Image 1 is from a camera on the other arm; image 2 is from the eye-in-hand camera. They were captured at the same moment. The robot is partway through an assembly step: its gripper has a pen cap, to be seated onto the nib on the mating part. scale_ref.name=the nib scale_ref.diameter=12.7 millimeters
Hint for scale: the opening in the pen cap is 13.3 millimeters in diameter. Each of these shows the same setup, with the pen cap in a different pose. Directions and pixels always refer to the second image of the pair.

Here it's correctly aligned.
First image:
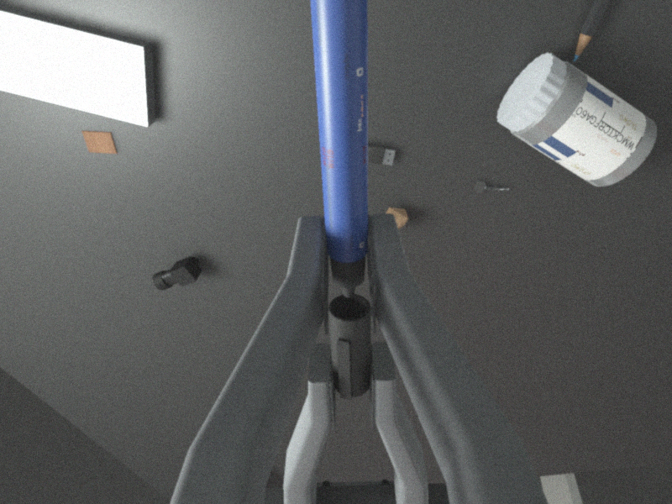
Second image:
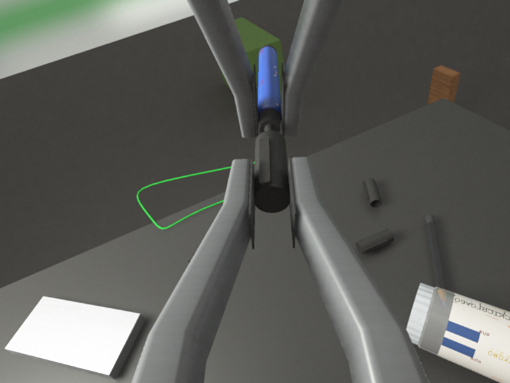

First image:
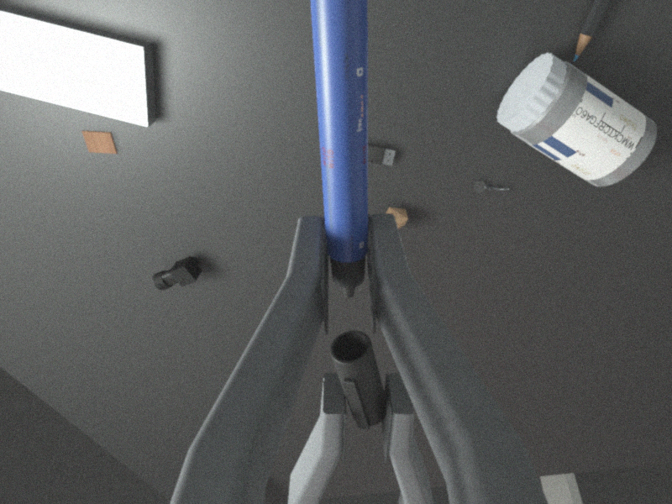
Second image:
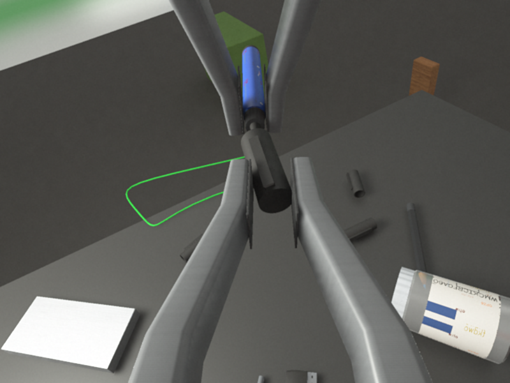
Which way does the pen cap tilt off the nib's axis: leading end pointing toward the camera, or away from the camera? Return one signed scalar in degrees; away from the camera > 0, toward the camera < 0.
-4
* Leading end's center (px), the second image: [255, 140]
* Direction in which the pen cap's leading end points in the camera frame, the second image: [-0.21, -0.72, 0.67]

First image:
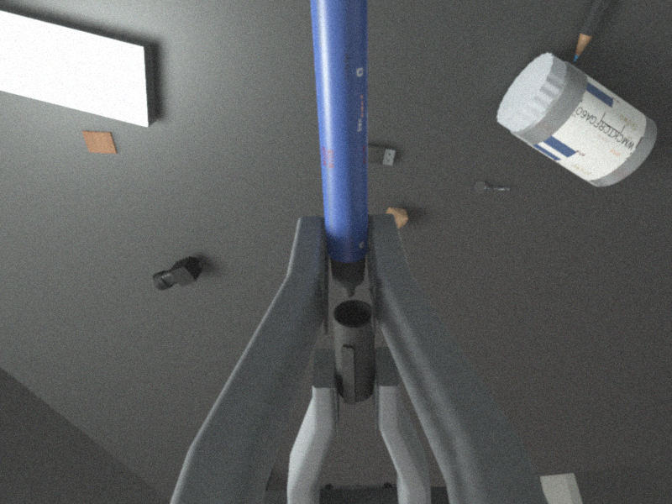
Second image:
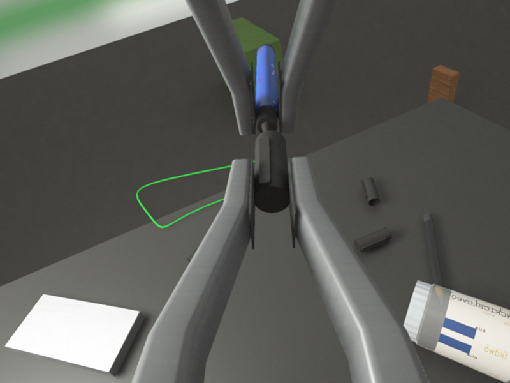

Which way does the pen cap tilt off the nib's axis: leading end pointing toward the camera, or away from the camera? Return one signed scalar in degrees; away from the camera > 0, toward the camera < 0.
0
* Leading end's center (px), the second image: [270, 143]
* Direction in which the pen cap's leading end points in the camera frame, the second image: [0.01, -0.68, 0.73]

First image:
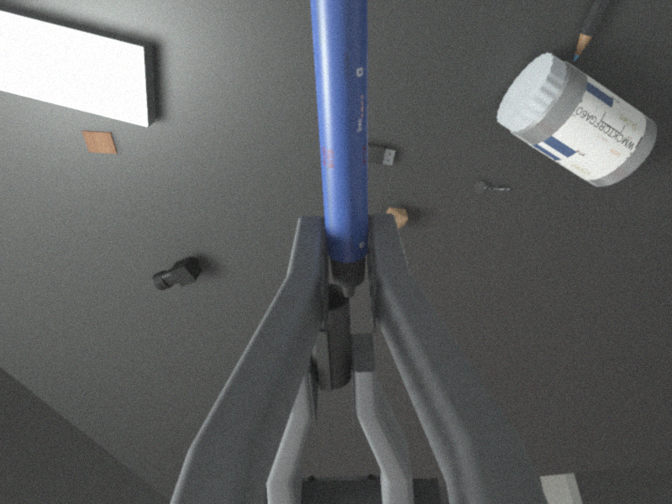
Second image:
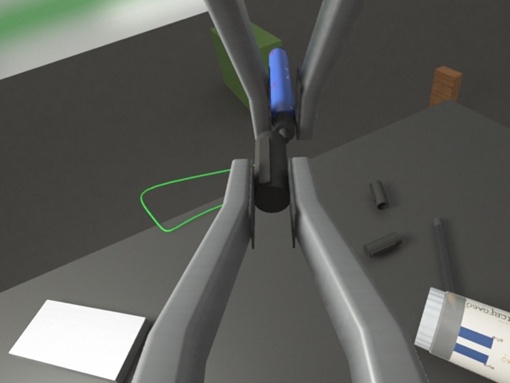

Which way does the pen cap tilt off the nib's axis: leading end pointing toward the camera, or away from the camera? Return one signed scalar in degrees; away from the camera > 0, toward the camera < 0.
0
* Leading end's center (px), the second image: [270, 143]
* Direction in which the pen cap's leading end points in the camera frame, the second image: [0.01, -0.68, 0.74]
